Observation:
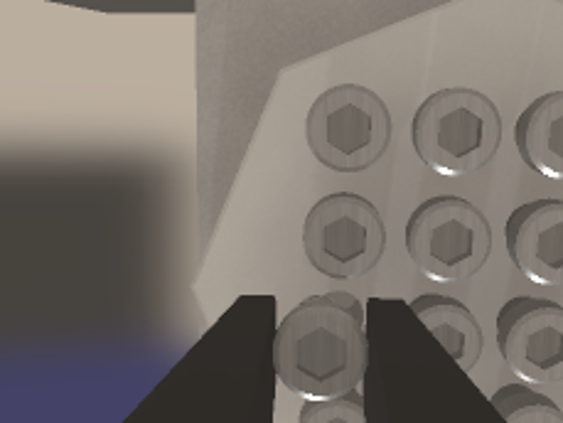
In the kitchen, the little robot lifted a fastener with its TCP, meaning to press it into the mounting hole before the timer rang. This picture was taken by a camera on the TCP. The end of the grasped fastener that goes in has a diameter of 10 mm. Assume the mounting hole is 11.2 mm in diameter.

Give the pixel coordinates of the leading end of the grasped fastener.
(317, 317)
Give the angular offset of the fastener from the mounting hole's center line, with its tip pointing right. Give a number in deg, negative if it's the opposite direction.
-1
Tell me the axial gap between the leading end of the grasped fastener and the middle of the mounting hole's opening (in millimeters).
2
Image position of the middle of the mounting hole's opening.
(338, 316)
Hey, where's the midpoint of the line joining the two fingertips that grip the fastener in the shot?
(320, 341)
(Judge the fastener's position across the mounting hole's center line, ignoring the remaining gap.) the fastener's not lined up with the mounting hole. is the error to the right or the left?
to the left
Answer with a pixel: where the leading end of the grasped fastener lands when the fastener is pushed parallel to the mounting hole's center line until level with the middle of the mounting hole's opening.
(317, 315)
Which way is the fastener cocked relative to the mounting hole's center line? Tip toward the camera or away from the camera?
away
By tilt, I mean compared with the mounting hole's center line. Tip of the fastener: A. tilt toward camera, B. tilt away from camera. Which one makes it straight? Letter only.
A
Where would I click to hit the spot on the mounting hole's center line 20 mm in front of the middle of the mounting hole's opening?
(340, 343)
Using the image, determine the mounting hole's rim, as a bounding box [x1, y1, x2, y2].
[312, 290, 363, 340]
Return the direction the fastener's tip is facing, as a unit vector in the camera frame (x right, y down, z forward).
[-0.02, -0.15, 0.99]
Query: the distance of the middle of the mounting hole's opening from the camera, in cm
17.4 cm
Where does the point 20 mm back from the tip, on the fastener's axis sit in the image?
(318, 332)
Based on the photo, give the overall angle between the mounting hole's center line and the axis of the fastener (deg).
8
